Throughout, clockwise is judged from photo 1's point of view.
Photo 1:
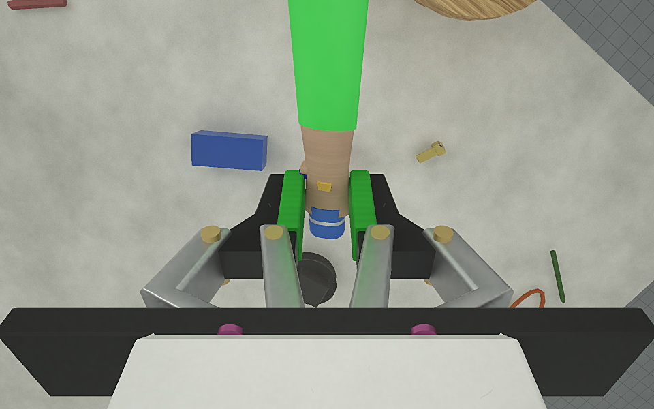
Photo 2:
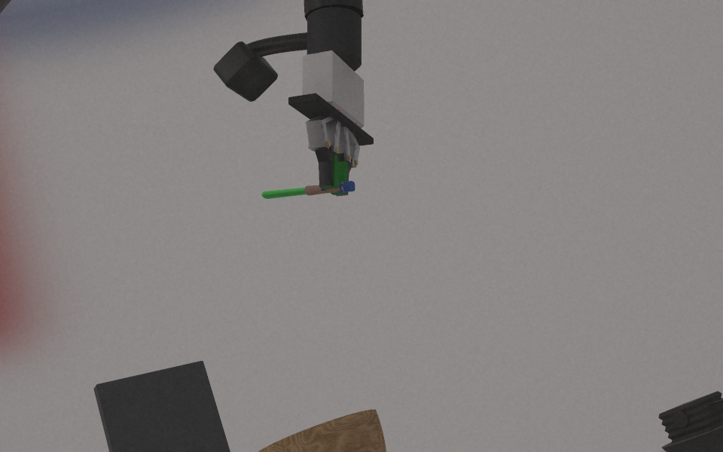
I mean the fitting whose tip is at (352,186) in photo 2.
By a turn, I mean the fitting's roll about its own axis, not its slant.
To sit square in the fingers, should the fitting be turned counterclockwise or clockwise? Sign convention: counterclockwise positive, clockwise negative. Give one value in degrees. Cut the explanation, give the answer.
12

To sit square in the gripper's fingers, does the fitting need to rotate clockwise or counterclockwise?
counterclockwise
